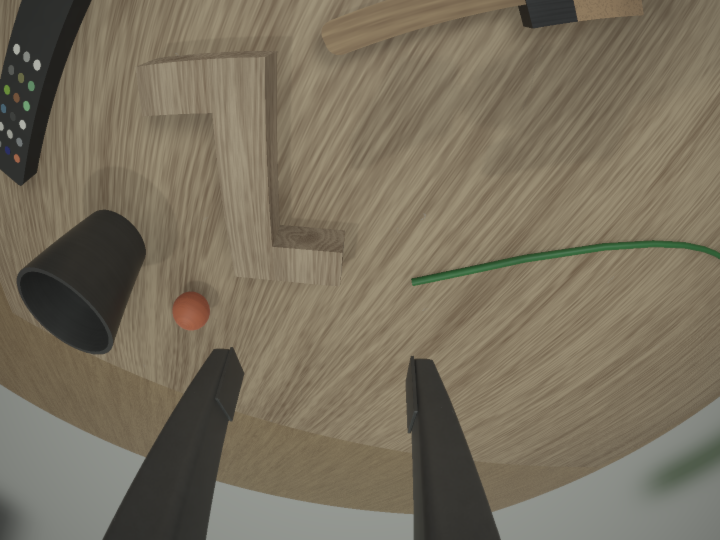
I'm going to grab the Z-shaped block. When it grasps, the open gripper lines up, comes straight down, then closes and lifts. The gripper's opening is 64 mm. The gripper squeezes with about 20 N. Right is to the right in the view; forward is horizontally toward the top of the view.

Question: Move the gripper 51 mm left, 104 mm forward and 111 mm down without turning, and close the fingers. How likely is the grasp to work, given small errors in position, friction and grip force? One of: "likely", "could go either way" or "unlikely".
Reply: unlikely

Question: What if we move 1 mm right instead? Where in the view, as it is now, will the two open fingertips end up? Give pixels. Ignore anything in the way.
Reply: [242, 360] and [411, 369]

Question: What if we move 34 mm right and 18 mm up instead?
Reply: [320, 410] and [502, 409]

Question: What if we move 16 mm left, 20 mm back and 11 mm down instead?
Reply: [223, 364] and [364, 373]

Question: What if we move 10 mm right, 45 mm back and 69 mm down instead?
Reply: [303, 308] and [411, 312]

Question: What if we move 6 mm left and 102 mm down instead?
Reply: [276, 213] and [385, 215]

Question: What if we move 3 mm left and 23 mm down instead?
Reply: [245, 316] and [396, 322]

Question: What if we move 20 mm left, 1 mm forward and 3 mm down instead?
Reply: [194, 349] and [352, 360]

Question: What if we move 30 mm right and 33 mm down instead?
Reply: [323, 301] and [470, 304]
